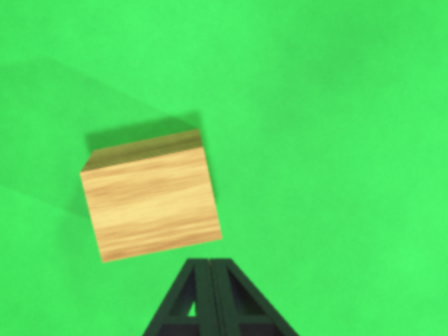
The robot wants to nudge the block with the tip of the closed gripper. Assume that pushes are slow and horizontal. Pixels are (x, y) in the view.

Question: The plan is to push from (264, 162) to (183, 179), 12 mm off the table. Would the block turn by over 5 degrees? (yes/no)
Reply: no
